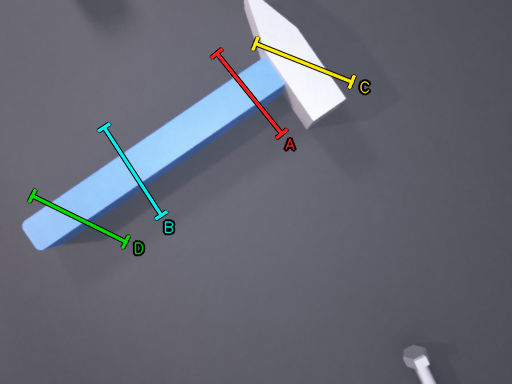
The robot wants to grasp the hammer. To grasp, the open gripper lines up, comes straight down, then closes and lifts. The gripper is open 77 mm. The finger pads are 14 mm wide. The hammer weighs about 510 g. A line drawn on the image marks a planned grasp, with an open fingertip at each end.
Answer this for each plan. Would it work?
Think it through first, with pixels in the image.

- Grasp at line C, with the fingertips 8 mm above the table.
Open fingertips: [255, 43] and [351, 81]
Way in: a finger hits the hammer at [256, 26].
Answer: No
